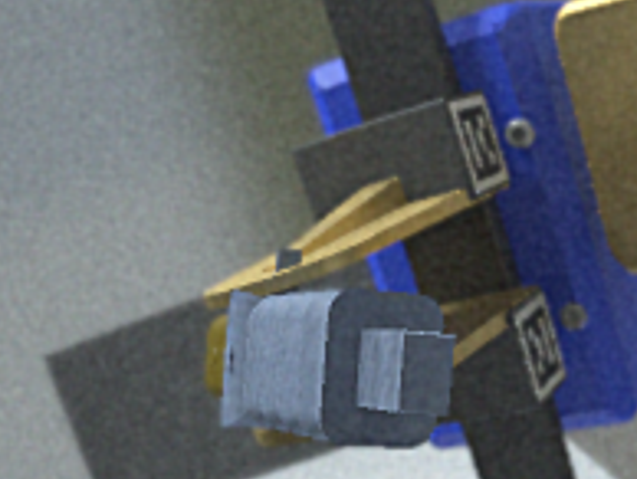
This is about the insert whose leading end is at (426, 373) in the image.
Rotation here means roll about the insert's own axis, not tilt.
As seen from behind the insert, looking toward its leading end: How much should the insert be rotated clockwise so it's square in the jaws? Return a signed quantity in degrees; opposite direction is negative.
+25.5
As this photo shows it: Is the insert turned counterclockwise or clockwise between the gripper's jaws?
Clockwise
